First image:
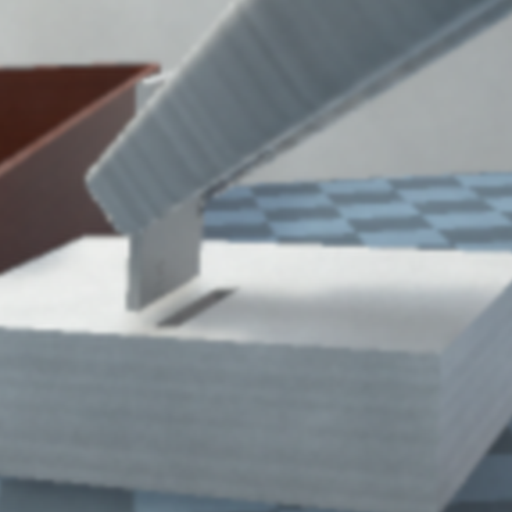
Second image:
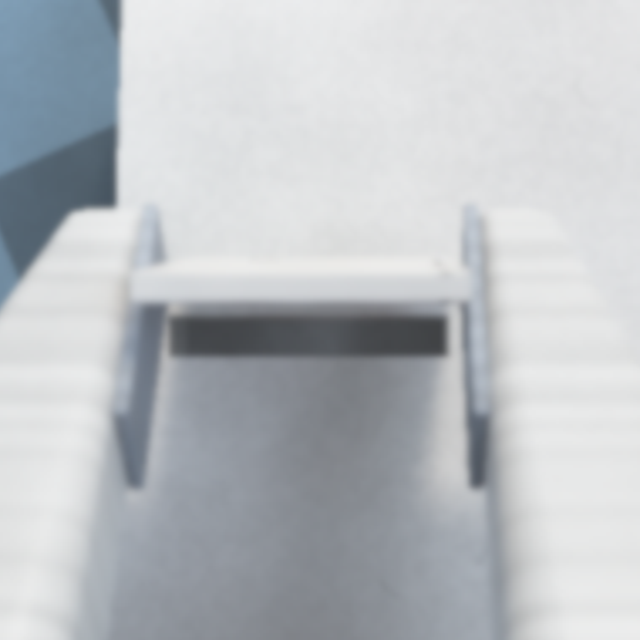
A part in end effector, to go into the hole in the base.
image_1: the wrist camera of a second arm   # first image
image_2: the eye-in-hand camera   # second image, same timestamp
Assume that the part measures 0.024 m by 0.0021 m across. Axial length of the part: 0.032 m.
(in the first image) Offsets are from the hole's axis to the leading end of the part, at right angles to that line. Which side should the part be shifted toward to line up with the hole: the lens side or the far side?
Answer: the lens side
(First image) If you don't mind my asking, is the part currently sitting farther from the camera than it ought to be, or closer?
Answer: farther
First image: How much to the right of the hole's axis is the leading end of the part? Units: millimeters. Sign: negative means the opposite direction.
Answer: -5.0
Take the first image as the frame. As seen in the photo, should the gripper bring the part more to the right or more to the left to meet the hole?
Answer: It should bring it more to the right.
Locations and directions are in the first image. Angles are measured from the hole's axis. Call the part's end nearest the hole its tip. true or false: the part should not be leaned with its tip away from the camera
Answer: true
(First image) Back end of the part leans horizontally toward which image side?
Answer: Right
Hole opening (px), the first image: (197, 306)
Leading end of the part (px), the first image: (163, 293)
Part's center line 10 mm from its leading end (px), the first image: (167, 226)
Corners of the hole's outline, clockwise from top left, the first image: (152, 326), (216, 287), (239, 288), (177, 327)
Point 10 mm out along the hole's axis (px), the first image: (196, 239)
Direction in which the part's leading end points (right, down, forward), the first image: [-0.05, 0.91, 0.42]
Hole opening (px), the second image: (308, 335)
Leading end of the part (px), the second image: (322, 269)
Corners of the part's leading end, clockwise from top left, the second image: (190, 258), (453, 258), (454, 281), (190, 281)
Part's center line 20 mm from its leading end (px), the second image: (310, 279)
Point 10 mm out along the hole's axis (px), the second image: (302, 333)
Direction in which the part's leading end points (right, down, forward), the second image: [0.00, 0.06, 1.00]
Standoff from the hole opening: 1.4 mm
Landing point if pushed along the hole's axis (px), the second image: (322, 270)
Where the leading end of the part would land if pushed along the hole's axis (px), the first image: (164, 303)
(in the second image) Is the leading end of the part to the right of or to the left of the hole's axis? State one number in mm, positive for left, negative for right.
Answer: -1.2
